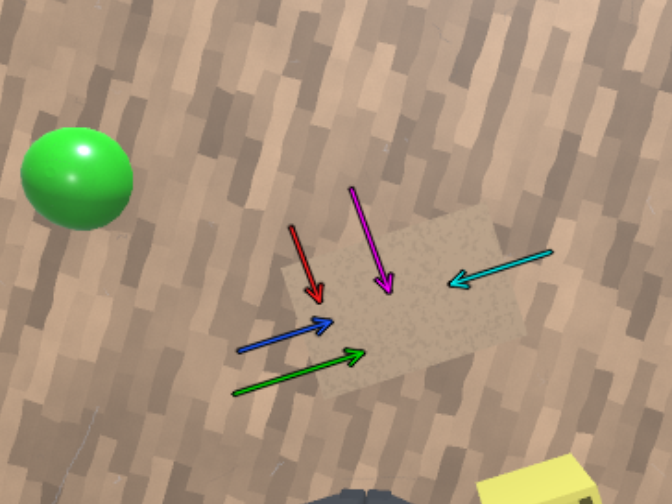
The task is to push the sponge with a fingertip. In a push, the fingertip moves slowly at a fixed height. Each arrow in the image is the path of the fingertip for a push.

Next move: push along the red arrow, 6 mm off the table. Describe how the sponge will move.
It slides, and turns counterclockwise by about 25° (seen from above).

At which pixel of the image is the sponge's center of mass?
[404, 299]

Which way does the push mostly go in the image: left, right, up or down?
down

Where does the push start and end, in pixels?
From [291, 227] to [319, 301]
